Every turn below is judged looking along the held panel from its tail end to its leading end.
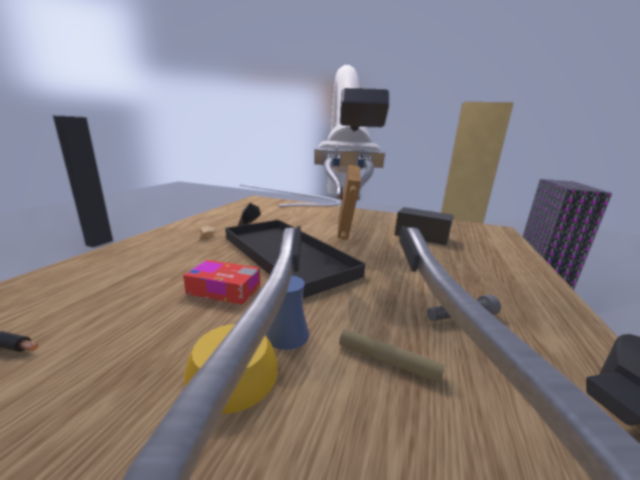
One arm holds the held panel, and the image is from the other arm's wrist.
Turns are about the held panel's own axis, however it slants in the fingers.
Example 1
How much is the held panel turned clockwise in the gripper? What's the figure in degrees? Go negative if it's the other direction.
-6
